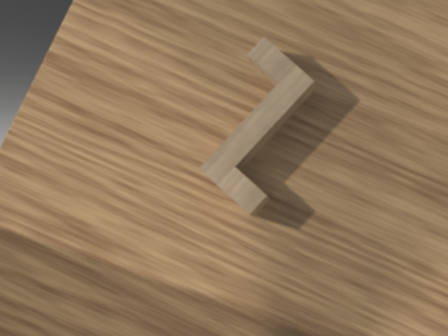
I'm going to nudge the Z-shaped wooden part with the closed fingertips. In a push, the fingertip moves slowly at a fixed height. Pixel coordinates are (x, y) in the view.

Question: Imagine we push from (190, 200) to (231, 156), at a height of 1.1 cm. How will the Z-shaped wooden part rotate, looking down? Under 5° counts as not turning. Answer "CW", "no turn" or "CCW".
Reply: no turn
